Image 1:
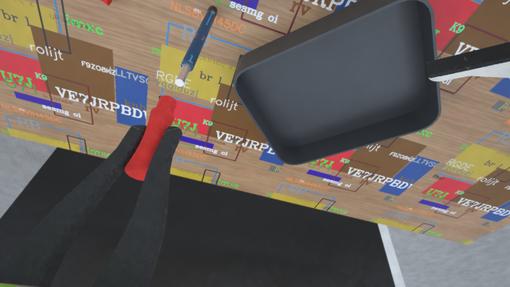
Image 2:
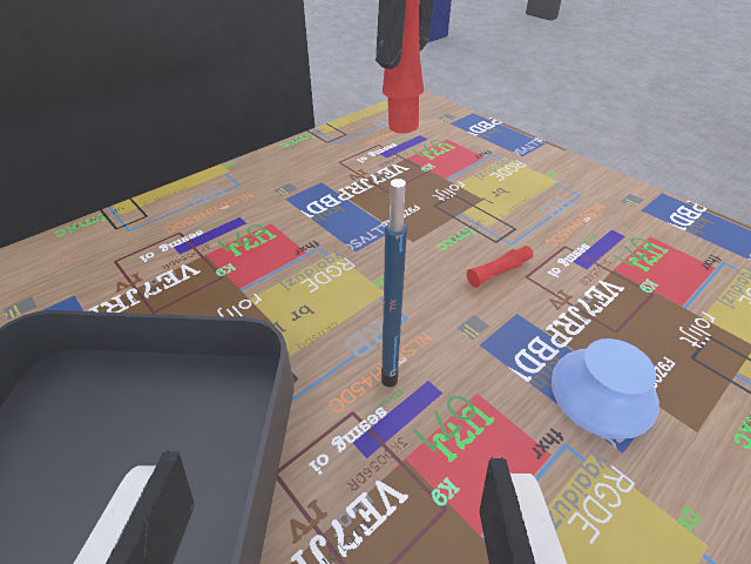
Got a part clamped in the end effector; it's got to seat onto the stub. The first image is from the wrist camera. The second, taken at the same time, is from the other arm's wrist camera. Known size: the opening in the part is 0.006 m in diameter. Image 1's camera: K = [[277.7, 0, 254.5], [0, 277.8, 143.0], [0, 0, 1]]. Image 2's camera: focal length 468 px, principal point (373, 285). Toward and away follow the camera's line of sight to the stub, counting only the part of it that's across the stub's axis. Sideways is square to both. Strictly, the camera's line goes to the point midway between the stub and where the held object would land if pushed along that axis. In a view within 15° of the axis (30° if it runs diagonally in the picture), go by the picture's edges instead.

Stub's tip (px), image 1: (179, 82)
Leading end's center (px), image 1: (168, 101)
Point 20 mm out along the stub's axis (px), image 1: (170, 101)
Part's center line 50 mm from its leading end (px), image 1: (139, 172)
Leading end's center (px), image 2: (403, 127)
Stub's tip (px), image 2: (398, 182)
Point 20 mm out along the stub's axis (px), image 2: (400, 131)
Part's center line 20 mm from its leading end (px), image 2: (402, 64)
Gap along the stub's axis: 21.2 mm
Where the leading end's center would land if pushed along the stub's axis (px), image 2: (401, 182)
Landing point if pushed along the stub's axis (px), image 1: (177, 81)

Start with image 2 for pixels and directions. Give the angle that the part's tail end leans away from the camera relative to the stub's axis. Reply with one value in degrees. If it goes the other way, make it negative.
+2

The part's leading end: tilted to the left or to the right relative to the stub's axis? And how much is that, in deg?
Right, 4 degrees

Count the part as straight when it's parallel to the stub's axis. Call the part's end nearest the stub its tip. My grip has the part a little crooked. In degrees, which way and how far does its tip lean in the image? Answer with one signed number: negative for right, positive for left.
-4°

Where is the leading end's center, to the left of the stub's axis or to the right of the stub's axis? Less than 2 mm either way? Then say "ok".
ok

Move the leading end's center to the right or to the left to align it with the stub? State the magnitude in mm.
Left, 1.1 mm

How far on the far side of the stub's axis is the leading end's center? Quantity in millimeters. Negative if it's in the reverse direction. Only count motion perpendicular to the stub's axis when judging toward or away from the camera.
+0.6

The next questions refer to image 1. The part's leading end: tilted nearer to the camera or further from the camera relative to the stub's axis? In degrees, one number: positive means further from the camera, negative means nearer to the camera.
-3

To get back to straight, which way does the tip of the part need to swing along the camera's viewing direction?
Away from the camera

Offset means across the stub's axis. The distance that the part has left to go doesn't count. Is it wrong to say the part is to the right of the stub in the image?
Yes

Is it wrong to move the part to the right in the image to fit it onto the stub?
No

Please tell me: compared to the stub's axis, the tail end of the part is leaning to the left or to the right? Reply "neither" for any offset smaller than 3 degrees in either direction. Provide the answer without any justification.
neither

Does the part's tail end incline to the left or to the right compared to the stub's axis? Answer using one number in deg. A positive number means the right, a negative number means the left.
+2
